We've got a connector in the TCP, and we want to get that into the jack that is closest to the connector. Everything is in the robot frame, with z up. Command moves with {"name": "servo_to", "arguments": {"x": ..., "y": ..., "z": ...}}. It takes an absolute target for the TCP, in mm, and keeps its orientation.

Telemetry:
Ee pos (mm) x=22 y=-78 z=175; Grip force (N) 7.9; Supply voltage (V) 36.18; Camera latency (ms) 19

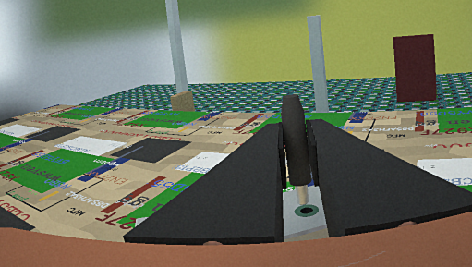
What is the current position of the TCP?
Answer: x=22 y=-78 z=175
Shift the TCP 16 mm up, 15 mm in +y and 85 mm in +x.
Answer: {"name": "servo_to", "arguments": {"x": 107, "y": -63, "z": 191}}
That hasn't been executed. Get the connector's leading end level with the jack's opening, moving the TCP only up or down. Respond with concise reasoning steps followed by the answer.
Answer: Now at x=22 y=-78 z=175
Move by x=0 y=0 z=-9
x: 22 + 0 = 22
y: -78 + 0 = -78
z: 175 - 9 = 166
Answer: {"name": "servo_to", "arguments": {"x": 22, "y": -78, "z": 166}}
